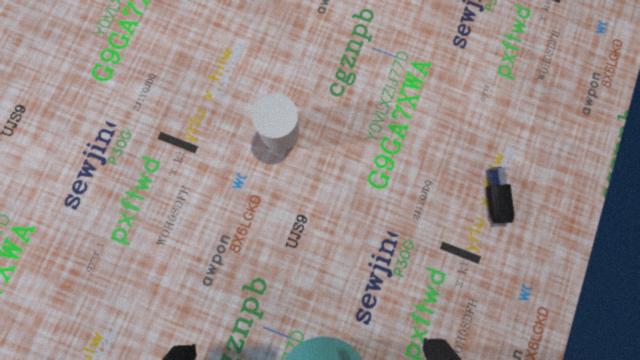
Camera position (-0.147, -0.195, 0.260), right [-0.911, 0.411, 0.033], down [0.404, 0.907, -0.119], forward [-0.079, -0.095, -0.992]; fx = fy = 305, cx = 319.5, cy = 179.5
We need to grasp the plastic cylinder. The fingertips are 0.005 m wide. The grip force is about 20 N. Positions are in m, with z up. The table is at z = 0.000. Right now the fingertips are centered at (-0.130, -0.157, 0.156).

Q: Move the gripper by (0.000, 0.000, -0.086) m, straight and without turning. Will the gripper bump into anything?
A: No
